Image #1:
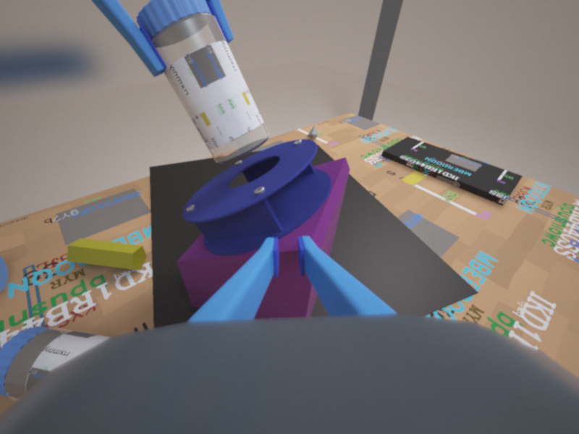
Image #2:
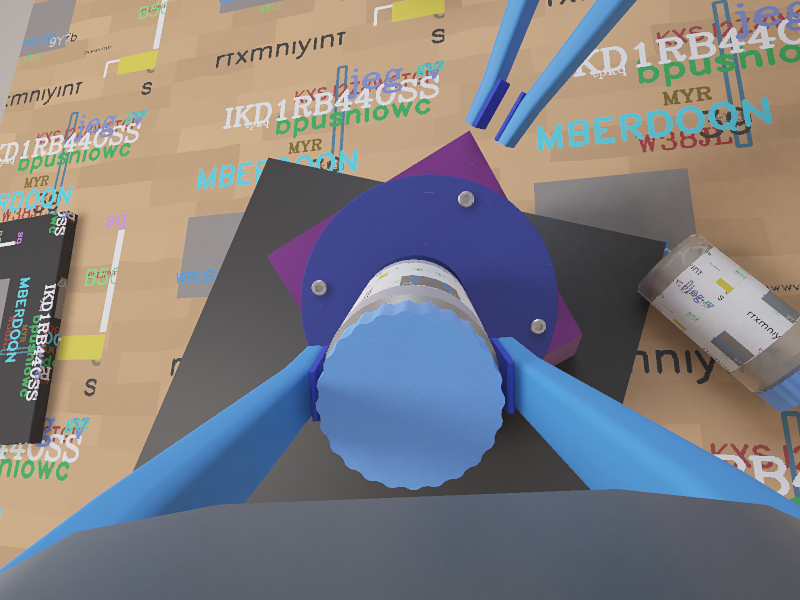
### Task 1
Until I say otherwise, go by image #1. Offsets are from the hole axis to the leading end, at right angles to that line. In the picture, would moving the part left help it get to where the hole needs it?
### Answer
Yes

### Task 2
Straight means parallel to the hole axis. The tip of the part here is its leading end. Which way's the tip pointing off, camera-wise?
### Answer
Toward the camera.

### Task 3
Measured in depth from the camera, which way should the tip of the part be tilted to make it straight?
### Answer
Away from the camera

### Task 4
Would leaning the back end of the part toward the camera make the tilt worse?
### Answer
No
